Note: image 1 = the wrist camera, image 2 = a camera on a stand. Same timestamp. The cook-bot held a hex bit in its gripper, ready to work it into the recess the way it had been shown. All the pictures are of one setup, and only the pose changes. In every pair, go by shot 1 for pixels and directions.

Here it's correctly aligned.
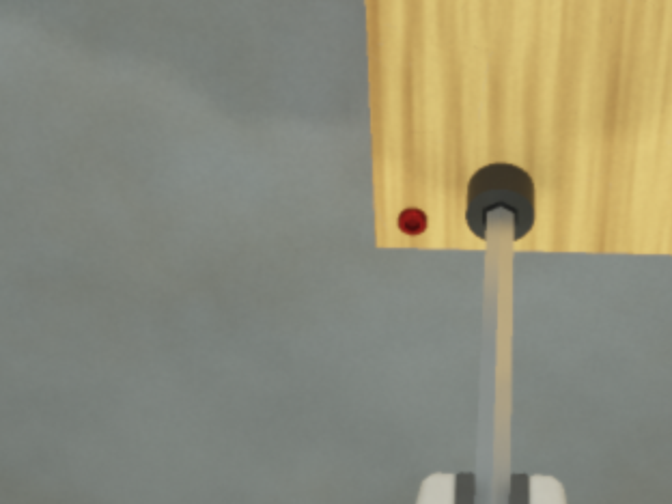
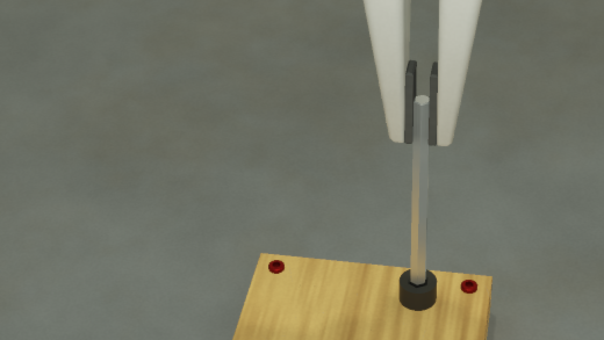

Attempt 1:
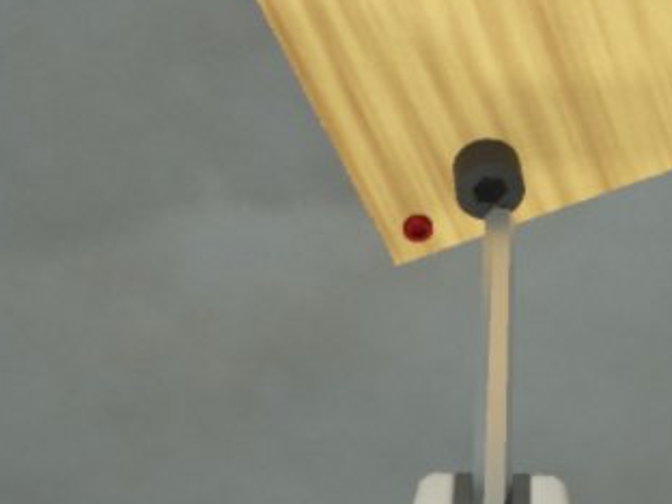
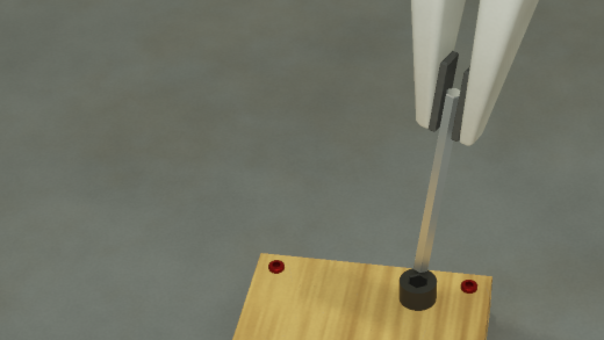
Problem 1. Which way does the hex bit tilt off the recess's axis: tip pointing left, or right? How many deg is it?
7° right

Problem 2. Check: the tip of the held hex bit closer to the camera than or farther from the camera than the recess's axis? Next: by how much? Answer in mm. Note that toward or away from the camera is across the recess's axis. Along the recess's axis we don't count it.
3.9 mm farther
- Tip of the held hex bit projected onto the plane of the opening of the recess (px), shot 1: (499, 214)
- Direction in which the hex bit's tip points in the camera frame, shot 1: [0.00, -0.52, 0.85]
